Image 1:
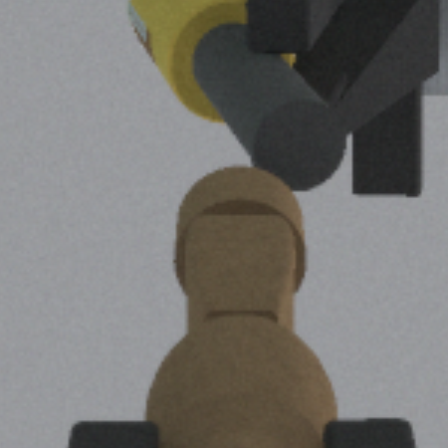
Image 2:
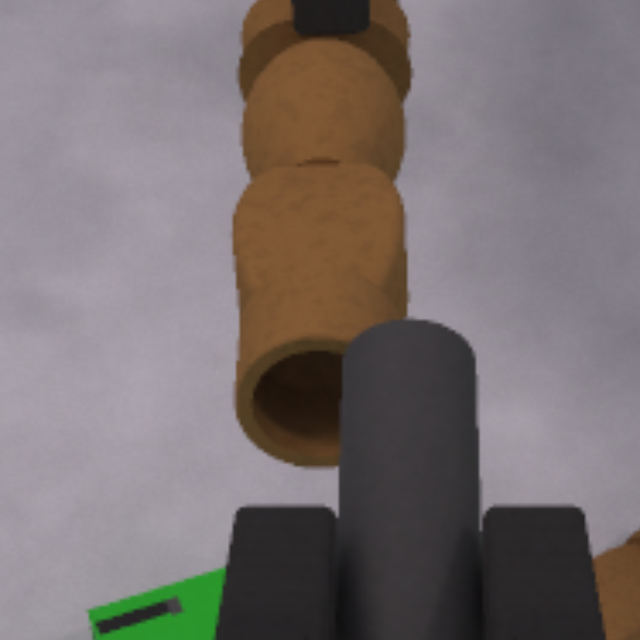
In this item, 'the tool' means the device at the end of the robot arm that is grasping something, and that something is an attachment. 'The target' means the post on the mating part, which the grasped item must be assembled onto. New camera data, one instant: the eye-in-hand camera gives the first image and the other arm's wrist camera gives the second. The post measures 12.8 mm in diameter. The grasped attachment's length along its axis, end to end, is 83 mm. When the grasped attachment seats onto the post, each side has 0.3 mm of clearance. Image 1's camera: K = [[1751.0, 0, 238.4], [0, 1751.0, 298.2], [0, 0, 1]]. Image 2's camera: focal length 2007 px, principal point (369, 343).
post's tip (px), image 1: (300, 145)
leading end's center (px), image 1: (240, 224)
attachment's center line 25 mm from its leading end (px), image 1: (240, 300)
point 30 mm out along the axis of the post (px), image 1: (359, 218)
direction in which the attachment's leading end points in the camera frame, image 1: [0.00, -0.41, 0.91]
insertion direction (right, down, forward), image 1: [-0.21, -0.37, 0.91]
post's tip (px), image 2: (409, 364)
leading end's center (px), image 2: (318, 404)
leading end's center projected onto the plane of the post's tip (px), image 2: (317, 428)
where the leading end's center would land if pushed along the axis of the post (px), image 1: (235, 216)

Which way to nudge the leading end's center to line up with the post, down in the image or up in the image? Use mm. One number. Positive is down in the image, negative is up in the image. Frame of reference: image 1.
-9.5

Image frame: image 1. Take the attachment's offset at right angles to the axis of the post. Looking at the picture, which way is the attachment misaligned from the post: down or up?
Down

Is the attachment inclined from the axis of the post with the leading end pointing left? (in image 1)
no

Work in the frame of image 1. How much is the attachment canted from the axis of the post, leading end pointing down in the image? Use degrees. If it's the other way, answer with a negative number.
-2

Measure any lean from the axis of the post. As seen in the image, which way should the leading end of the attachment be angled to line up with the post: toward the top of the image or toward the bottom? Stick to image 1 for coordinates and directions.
bottom

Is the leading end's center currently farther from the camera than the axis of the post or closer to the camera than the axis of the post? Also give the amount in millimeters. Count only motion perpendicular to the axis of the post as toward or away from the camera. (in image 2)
9.7 mm farther

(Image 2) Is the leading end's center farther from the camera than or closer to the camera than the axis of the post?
farther
